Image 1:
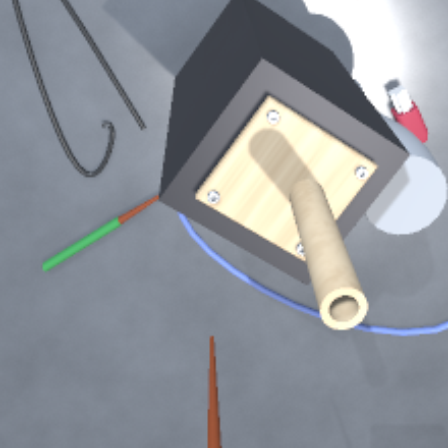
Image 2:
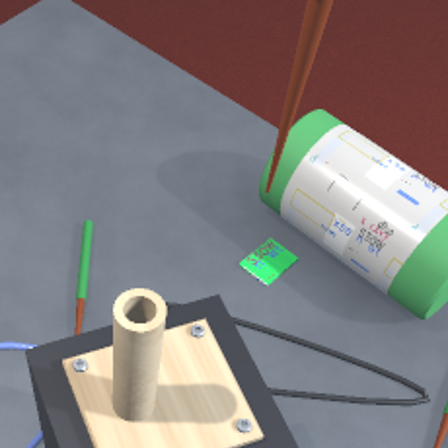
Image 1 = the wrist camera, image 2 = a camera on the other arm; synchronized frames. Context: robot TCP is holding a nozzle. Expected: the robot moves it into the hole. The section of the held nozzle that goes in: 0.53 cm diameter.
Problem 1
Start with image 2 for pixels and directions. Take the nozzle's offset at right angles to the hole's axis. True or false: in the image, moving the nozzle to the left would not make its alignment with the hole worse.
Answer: True
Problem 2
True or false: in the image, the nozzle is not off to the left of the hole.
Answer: True
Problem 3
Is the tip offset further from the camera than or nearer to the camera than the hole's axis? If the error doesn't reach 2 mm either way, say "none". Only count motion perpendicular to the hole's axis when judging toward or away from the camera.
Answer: Further
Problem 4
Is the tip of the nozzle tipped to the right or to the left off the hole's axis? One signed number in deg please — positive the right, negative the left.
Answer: 0.0
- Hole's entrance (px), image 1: (343, 308)
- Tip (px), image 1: (212, 337)
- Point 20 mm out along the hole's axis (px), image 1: (365, 374)
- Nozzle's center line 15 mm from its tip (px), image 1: (213, 398)
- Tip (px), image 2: (267, 191)
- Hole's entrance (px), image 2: (139, 309)
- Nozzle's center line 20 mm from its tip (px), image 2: (284, 128)
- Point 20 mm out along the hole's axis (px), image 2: (143, 260)
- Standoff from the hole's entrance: 18.0 mm
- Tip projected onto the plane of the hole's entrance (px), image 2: (254, 239)
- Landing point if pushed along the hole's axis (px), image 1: (210, 280)
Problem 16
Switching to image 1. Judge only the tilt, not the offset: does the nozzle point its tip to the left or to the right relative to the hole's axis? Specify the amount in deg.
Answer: 0.0°
